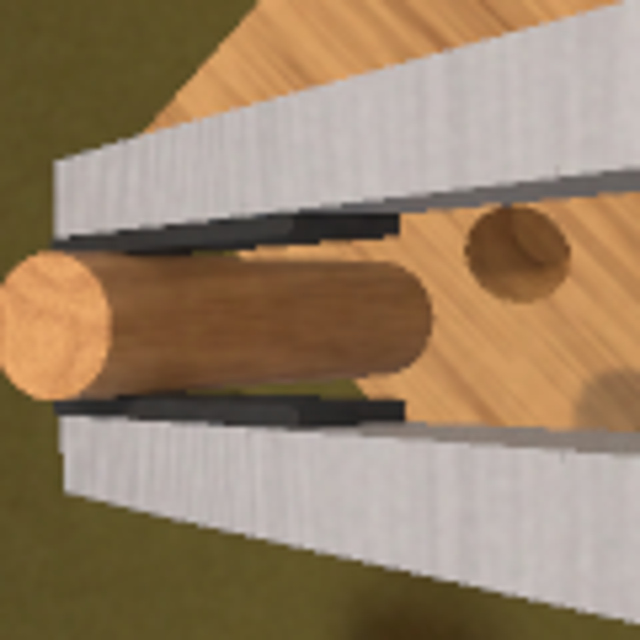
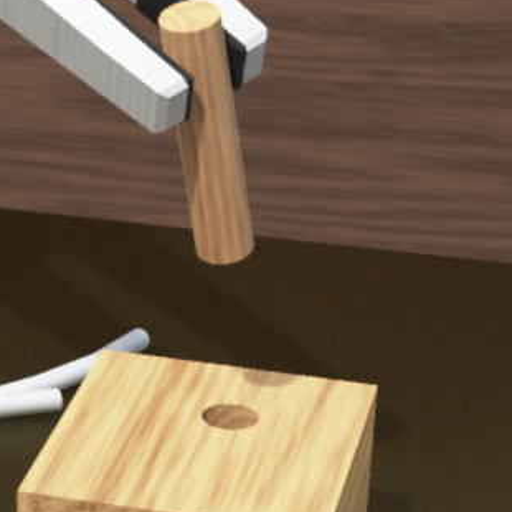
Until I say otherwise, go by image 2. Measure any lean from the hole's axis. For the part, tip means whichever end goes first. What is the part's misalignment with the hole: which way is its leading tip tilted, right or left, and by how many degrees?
Right, 10 degrees
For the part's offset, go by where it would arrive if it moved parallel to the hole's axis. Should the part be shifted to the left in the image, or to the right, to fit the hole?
It should be shifted to the right.
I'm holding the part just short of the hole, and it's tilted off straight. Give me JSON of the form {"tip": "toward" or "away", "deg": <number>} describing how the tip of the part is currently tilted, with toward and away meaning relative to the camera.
{"tip": "away", "deg": 13}
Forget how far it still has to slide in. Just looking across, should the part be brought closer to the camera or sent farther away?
farther away
